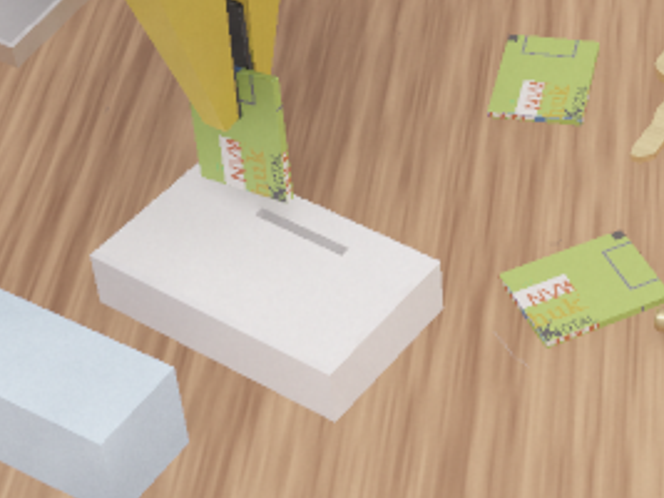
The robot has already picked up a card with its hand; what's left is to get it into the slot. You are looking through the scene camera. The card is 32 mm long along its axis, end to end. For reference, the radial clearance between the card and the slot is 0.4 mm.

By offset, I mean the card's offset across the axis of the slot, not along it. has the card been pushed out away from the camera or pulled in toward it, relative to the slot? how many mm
pushed out away from the camera, 8.9 mm
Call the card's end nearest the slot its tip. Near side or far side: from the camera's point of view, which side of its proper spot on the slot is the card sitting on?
Far side
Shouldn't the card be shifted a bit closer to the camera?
Yes
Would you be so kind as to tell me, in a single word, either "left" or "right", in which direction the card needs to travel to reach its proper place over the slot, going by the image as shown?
right
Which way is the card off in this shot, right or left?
It's off to the left.
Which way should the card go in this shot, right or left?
It should go right.
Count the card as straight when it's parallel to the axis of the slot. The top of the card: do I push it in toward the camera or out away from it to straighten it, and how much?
In toward the camera, 8 degrees
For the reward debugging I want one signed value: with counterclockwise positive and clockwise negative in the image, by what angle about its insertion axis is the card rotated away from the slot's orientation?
4°
